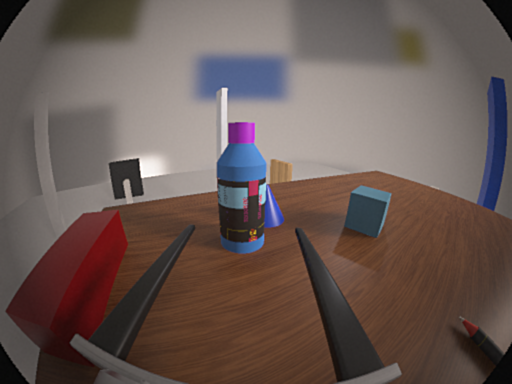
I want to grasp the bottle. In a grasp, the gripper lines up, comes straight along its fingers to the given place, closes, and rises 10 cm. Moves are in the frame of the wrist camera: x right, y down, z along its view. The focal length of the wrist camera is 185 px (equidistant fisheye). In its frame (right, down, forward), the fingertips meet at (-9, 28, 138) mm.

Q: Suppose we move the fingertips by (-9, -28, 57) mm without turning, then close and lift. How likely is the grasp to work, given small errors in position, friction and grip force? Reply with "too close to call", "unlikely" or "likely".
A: too close to call
